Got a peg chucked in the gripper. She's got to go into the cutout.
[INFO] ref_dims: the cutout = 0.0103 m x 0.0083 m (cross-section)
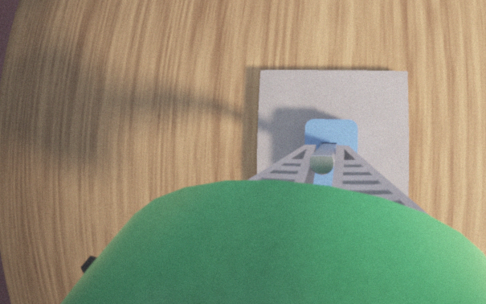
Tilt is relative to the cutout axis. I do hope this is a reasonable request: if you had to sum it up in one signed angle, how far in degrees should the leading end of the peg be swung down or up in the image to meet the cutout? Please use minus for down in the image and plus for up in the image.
-5°
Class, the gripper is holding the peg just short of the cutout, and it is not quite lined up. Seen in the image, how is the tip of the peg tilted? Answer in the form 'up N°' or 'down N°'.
up 5°
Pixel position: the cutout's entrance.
(328, 148)
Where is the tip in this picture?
(329, 148)
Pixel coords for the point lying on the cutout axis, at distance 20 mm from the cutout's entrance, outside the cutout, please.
(326, 148)
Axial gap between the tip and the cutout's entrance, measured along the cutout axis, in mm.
Unclear when looking along the axis: roughly 0 to 14 mm. A look from the side would help.
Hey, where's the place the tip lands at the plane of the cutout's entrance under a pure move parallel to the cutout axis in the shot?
(330, 148)
